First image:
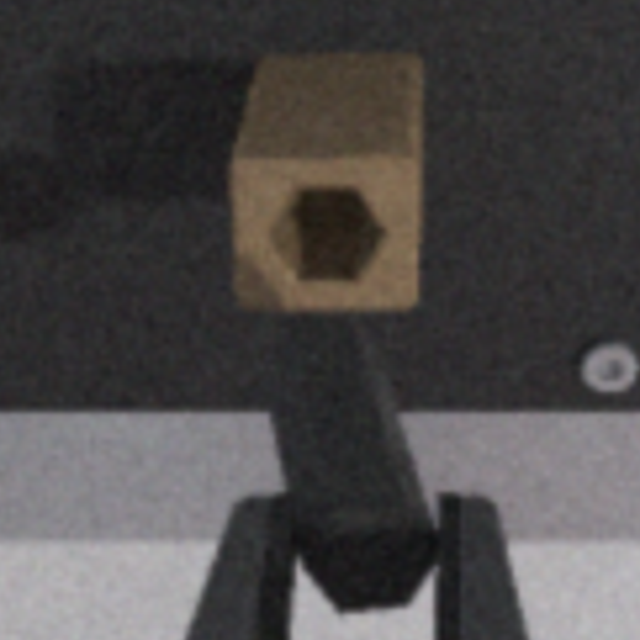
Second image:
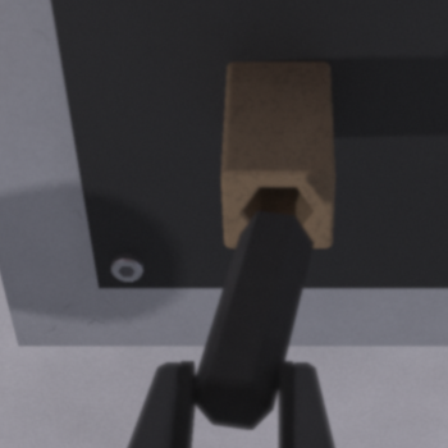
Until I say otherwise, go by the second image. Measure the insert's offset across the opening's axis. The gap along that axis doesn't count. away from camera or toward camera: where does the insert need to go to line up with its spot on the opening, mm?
away from camera, 5.4 mm

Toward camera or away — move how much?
5.4 mm away from the camera.

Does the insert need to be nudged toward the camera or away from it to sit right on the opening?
Away from it

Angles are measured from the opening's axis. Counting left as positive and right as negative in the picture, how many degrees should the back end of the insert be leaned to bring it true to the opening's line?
-10°
